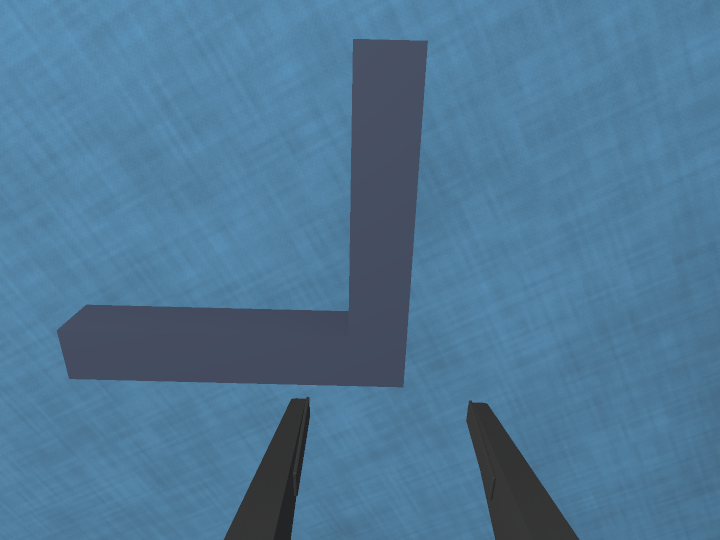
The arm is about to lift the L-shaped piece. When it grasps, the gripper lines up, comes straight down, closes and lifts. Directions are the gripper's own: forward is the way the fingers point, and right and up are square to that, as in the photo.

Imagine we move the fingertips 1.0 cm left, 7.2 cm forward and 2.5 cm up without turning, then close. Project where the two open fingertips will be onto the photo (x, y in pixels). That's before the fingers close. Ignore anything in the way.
(302, 251) and (417, 254)

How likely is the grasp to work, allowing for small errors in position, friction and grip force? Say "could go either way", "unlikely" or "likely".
likely
